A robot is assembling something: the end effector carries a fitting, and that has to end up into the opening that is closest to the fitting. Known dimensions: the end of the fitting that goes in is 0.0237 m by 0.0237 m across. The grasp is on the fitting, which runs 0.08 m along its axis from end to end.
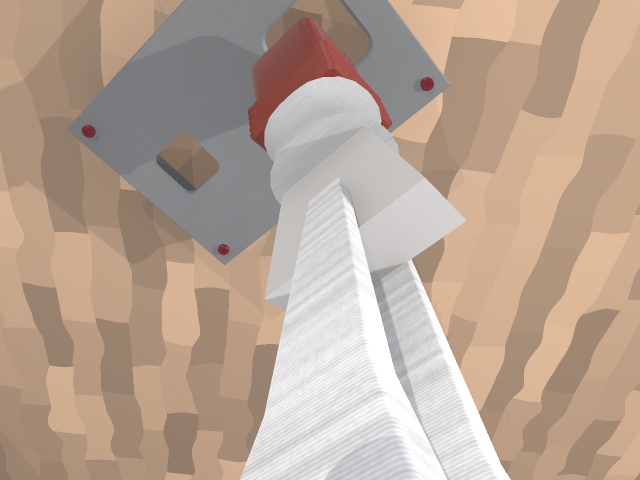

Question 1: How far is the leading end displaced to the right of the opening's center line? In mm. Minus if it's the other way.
-4

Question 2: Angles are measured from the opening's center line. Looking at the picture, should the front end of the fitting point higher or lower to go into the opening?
lower

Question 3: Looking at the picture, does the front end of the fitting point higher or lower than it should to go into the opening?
higher

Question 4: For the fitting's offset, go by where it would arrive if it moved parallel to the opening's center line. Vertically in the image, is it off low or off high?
Low

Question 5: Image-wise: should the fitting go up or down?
Up

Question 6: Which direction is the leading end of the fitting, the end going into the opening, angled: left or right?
left

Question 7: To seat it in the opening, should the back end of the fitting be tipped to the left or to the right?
left

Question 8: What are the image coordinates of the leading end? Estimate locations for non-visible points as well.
x=303, y=69

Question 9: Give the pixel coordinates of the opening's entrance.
x=317, y=43

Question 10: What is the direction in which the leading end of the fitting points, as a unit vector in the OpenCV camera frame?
[-0.15, -0.67, 0.73]

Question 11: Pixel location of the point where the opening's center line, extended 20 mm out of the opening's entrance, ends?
x=316, y=57

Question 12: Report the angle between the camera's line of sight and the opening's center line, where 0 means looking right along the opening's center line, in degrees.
9.9

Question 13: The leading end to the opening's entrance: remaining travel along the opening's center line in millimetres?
Unclear when looking along the axis: roughly 0 to 17 mm. A side view would help.

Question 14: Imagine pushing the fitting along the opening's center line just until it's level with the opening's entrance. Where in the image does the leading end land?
x=304, y=61

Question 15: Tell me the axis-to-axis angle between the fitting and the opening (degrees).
14.8
